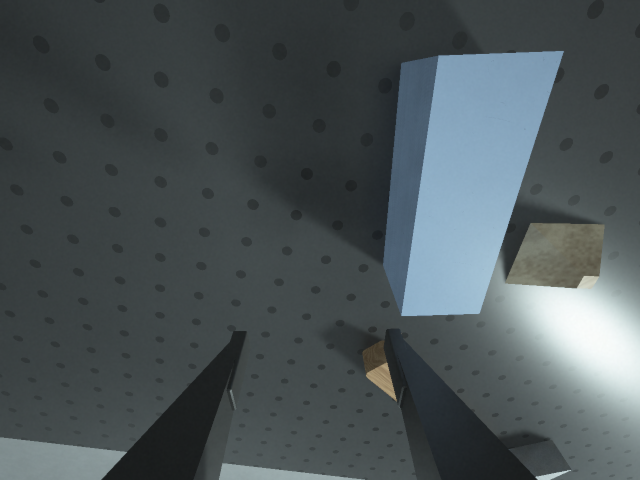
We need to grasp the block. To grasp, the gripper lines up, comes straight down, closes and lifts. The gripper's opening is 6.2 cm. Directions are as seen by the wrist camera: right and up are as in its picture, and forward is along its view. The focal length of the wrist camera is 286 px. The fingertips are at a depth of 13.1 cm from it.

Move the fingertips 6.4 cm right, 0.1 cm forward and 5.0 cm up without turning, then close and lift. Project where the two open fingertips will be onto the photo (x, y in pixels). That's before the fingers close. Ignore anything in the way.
[389, 230] and [523, 229]

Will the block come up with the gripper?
Yes
